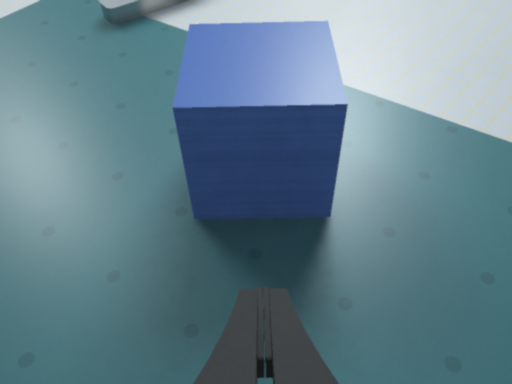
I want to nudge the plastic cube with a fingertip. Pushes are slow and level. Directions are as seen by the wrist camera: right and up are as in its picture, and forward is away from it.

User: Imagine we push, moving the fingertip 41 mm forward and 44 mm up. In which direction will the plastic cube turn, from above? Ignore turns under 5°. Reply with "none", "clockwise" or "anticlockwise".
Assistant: none
